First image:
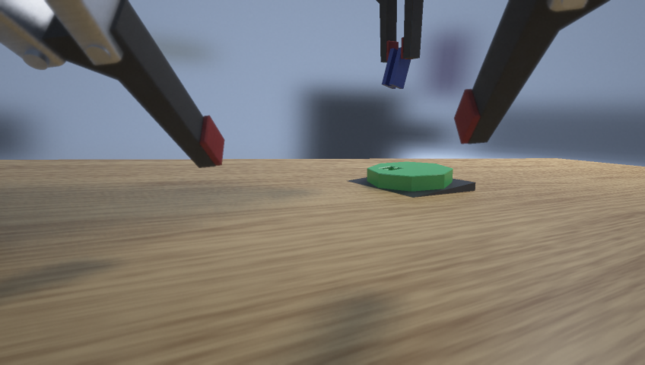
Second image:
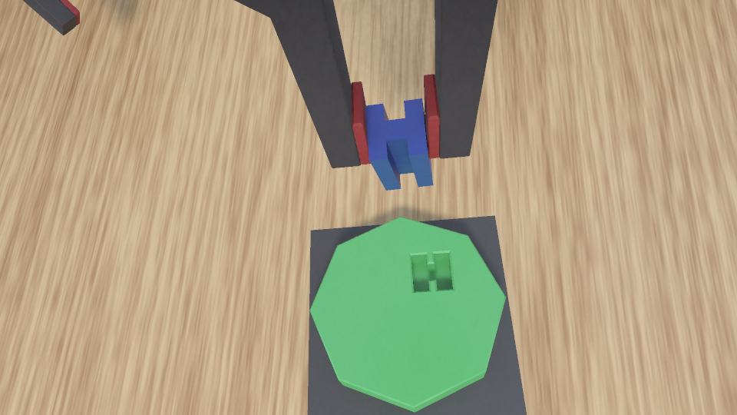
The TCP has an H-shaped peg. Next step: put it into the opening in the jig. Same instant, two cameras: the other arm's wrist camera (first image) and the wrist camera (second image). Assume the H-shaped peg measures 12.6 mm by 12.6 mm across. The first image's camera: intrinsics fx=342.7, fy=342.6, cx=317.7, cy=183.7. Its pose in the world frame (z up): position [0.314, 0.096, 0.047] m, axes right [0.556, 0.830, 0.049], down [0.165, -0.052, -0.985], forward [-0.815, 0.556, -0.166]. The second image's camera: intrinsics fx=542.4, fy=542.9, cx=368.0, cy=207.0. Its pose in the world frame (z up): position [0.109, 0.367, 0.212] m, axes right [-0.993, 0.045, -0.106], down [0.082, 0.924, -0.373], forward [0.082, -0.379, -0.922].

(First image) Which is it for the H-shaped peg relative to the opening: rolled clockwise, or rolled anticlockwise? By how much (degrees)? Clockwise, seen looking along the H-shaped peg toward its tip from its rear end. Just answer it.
0°
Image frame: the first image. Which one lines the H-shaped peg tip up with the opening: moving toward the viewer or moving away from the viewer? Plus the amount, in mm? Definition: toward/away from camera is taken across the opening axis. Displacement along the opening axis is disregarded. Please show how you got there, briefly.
The first image: tip at (392, 86), opening at (390, 168)
The second image: tip at (407, 165), opening at (431, 271)
Let g be the gap along the axis, d the offset away from the first image's camera, and s the offset to the right in the first image
s ≈ 0.4 mm
In the first image it looks 65.3 mm out along the axis: 0.98 g + 0.17 d = 65.3
In the second image it looks -5.8 mm across the axis (right is positive): 0.75 d - 0.67 s = -5.8
Solving: g = 67.9 mm, d = -7.4 mm
=> away, 7.4 mm
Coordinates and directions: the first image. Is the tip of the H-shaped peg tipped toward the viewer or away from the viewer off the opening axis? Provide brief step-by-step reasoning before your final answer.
If it were straight, the H-shaped peg would be seen about 93° from end-on
It's seen about 101° from end-on
Its rear end leans 101 - 93 = 8° away from the viewer, so its tip points toward the viewer
=> toward
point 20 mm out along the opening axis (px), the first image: (390, 145)
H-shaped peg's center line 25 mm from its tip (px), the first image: (400, 55)
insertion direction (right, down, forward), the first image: [0.03, 0.98, 0.22]
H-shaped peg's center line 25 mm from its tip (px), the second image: (397, 134)
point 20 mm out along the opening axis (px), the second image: (431, 250)
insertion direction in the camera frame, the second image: [0.11, 0.46, 0.88]
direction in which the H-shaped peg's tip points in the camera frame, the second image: [0.16, 0.20, 0.97]
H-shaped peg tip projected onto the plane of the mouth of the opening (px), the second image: (415, 259)
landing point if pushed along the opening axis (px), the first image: (391, 169)
